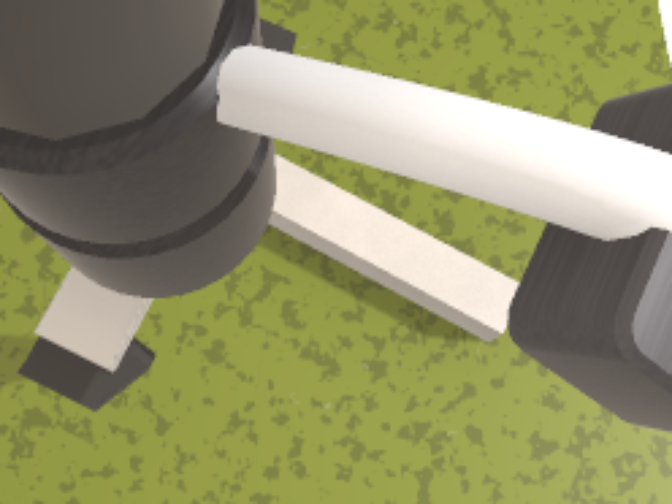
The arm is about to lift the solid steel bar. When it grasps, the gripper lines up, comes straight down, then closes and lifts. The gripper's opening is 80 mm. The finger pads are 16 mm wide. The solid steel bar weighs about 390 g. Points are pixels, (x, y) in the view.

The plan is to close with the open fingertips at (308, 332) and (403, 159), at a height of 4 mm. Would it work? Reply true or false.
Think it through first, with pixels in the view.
Way in: clear.
The fingers overlap it by 16 mm from their tips.
Width at the pads: 19 mm
Once gripped, the pads press on it head-on.
Weight: about 390 g
Center of mass: (363, 238), 1 mm horizontally from the middle of where it's gripped
The pads can hold that.
Answer: true
